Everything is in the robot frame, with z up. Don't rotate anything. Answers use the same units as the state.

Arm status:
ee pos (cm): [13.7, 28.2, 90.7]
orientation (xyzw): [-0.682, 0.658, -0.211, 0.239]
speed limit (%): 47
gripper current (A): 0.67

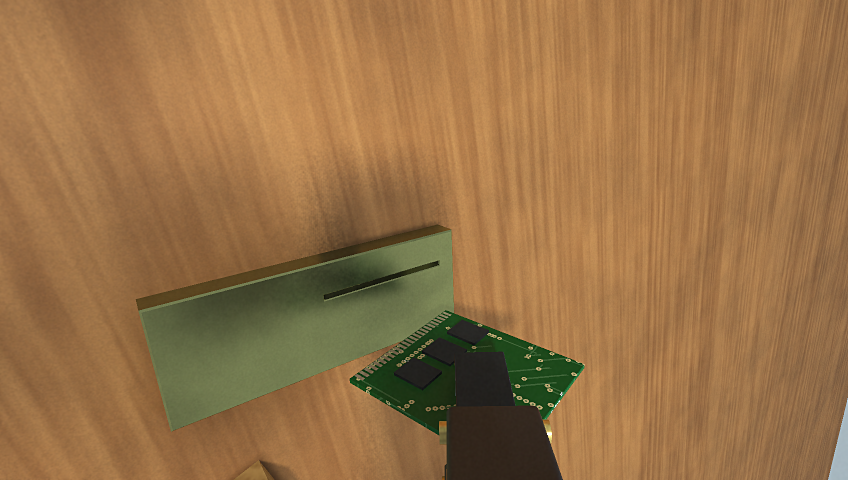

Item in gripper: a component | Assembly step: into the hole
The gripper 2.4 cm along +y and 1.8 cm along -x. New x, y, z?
[11.9, 30.6, 90.7]

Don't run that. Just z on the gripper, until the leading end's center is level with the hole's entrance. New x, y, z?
[13.7, 28.2, 88.5]

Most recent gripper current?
0.67 A
